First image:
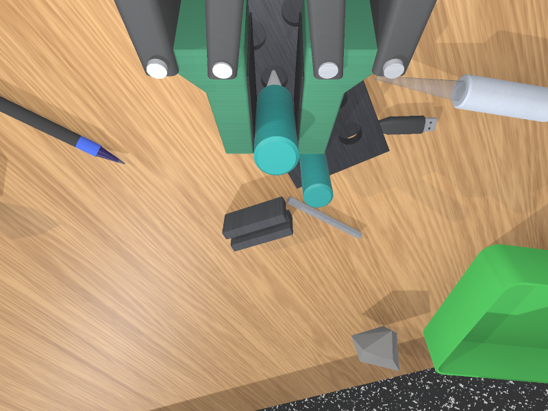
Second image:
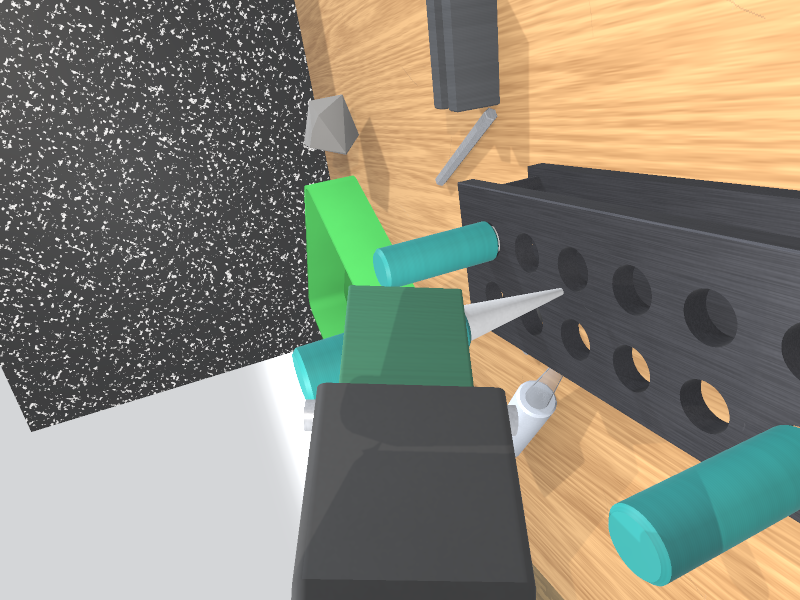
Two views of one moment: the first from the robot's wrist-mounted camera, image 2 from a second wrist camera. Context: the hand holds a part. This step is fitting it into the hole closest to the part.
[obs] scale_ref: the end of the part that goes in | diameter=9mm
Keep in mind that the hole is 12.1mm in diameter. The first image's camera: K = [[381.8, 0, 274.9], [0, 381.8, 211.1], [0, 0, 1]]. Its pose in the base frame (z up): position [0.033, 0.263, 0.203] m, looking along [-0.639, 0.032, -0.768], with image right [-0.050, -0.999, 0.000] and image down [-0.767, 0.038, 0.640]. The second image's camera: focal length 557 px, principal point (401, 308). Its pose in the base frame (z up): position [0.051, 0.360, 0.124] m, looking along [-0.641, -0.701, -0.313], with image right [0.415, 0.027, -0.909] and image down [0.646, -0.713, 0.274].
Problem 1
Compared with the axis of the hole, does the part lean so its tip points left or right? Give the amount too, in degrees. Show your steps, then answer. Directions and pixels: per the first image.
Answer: Tip at (273, 72)
50 mm back along its center line: (275, 129)
If it were straight, that would be at (273, 128)
The difference has a component of 2.5 px right
At about 3.15 px/mm, that's 2.5 / 3.15 = 0.8 mm
Its rear end leans asin(0.8 / 50) = 1° that way, so its tip points left
Final answer: left, 1°
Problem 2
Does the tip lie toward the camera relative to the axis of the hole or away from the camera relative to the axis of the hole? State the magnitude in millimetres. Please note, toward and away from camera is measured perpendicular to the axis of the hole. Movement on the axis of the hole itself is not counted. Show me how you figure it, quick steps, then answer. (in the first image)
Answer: The first image: tip at (273, 72), hole at (274, 79)
The second image: tip at (561, 291), hole at (572, 269)
Let g be the gap along the axis, d the offset away from the first image's camera, and s the offset to the right in the first image
s ≈ -0.4 mm
In the first image it looks -2.7 mm out along the axis: 0.35 g + 0.94 d = -2.7
In the second image it looks 4.1 mm out along the axis: 0.81 g + 0.36 d + 0.46 s = 4.1
Solving: g = 7.9 mm, d = -5.8 mm
Final answer: toward, 5.8 mm
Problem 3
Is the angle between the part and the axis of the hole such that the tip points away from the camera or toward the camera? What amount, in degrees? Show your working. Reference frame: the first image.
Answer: Tip at (273, 72)
50 mm back along its center line: (275, 129)
If it were straight, that would be at (273, 128)
The difference has a component of 0.1 px away from the camera
At about 2.85 px/mm, that's 0.1 / 2.85 = 0.0 mm
Its rear end leans asin(0.0 / 50) = 0° that way
Final answer: 0°
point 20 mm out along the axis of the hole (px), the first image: (274, 97)
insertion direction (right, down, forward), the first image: [0.00, -0.64, 0.77]
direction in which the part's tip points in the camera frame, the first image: [-0.02, -0.64, 0.77]
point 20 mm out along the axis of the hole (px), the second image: (507, 289)
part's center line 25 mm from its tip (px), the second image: (473, 320)
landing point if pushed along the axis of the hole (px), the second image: (586, 283)
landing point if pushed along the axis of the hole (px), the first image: (273, 65)
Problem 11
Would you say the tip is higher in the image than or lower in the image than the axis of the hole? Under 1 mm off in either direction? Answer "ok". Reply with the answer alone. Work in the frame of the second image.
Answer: lower
